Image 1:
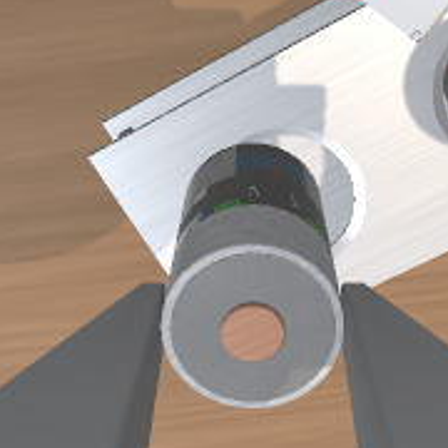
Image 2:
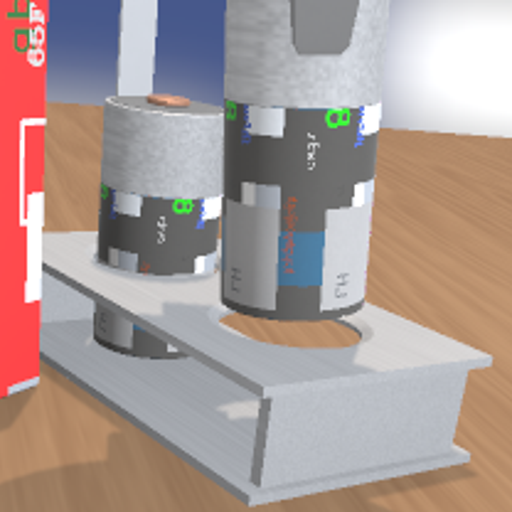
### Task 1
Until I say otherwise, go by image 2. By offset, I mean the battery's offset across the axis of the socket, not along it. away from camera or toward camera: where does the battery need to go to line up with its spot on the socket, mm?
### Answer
away from camera, 7 mm
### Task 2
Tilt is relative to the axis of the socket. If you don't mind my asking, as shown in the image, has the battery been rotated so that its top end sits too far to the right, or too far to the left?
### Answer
Its top end sits 5° too far to the left.
